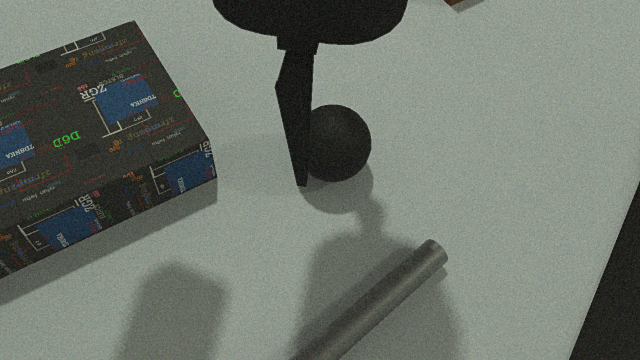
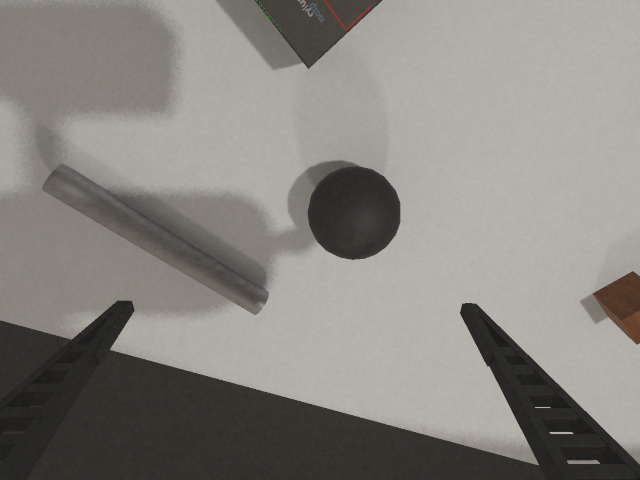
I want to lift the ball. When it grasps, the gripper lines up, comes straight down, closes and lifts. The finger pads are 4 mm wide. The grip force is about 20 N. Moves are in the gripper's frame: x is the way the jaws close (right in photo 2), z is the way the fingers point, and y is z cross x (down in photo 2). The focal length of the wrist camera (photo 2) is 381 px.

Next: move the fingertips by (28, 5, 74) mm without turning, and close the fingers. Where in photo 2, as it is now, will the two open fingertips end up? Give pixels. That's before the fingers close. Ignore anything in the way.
(255, 218) and (465, 221)

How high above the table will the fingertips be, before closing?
28 mm

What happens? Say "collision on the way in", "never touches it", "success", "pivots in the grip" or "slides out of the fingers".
success

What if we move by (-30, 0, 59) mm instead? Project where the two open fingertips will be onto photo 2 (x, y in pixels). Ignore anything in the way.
(120, 221) and (351, 224)

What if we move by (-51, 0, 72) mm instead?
(88, 208) and (305, 211)

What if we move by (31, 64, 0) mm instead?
(246, 432) and (505, 433)

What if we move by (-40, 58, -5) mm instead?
(54, 434) and (330, 435)

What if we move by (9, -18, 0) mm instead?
(152, 257) and (503, 261)
